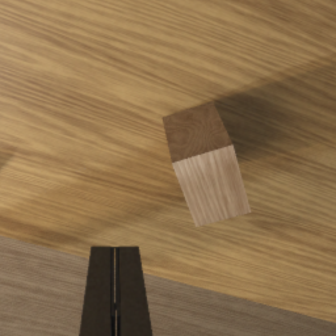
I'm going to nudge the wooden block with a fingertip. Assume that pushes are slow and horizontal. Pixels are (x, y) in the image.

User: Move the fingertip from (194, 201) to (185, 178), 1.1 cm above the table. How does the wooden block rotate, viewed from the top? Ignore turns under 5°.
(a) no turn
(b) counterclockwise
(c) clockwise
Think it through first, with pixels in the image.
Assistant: In the image, it goes mostly up.
The center of mass is at (204, 162). Projected to the push's height, it's at (199, 148).
The push's line passes left of the center of mass.
Pushing up, left of the center of mass, turns it clockwise.
Answer: c
